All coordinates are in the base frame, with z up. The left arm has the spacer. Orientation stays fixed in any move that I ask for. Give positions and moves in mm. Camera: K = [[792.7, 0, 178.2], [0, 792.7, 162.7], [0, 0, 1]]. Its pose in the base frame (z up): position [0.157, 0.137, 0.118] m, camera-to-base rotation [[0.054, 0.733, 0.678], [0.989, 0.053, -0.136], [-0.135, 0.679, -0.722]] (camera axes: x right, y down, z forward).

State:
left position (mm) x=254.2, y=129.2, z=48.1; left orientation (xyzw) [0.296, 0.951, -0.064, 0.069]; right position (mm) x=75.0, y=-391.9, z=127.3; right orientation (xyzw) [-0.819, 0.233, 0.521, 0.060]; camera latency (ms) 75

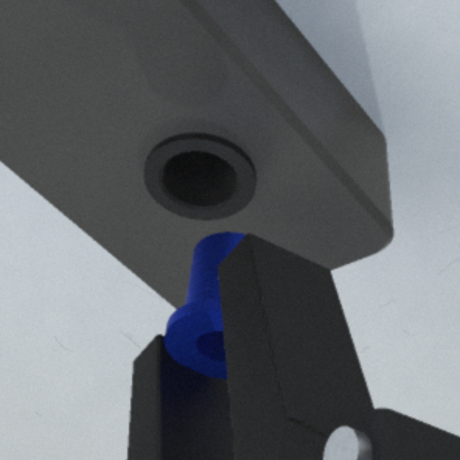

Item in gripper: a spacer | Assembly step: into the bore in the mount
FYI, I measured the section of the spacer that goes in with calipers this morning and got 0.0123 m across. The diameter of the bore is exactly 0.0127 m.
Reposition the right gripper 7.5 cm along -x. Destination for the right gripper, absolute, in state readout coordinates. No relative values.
x=0.0, y=-391.9, z=127.3

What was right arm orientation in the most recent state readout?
[-0.819, 0.233, 0.521, 0.060]

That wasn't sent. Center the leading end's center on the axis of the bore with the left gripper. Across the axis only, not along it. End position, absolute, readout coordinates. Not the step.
x=249.1, y=122.9, z=48.1
